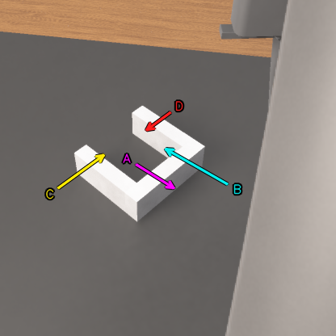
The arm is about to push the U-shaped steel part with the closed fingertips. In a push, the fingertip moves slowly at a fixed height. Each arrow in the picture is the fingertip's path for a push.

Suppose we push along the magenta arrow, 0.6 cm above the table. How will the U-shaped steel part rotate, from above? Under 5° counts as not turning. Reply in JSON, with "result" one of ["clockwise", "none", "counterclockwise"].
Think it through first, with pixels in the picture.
The push goes from (136, 164) to (173, 187).
In the picture, it goes mostly right.
The center of mass is at (146, 165). Projected to the push's height, it's at (146, 171).
The push's line passes through the center of mass.
Pushing right, through the center of mass, slides it with almost no turn.
Answer: {"result": "none"}
